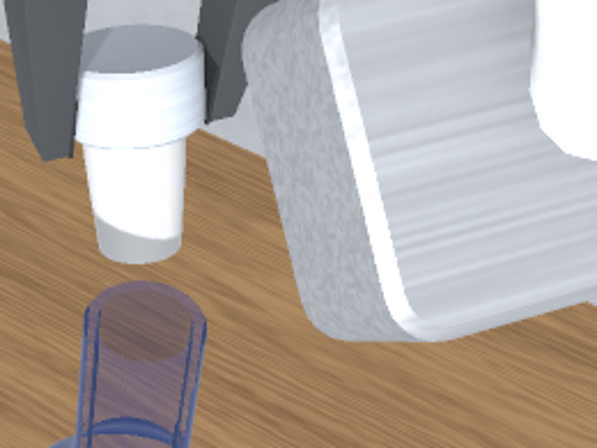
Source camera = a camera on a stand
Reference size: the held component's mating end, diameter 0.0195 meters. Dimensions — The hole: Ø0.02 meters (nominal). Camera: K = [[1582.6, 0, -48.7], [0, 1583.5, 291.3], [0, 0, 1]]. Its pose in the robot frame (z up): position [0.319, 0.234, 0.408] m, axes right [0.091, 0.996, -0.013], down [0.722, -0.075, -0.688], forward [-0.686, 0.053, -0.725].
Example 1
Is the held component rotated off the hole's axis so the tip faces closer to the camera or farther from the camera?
closer
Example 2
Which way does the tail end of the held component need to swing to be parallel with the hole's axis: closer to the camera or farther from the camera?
closer
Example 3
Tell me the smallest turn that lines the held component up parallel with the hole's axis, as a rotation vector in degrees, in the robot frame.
[-4, 18, 0]
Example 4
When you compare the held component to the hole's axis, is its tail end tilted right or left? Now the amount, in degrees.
8° left
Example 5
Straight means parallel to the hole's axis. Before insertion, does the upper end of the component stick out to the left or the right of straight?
left
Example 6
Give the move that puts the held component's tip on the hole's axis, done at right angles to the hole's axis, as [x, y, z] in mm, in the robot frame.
[4.8, 1.6, 0.0]
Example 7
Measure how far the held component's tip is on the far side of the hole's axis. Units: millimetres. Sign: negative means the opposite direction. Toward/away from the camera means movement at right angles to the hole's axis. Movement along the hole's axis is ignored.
4
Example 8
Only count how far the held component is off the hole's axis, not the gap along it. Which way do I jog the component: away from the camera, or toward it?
toward
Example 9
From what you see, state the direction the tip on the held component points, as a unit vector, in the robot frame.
[0.31, 0.07, -0.95]
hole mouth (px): (145, 325)
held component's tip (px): (140, 244)
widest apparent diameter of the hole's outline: 98 px
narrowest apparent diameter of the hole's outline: 71 px
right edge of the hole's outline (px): (194, 330)
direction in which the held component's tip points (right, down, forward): [0.11, 0.87, 0.48]
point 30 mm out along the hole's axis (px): (157, 219)
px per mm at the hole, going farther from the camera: 3.6
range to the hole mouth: 32.6 cm
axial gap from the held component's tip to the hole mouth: 19 mm
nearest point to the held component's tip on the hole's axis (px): (152, 261)
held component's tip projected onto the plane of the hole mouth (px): (133, 308)
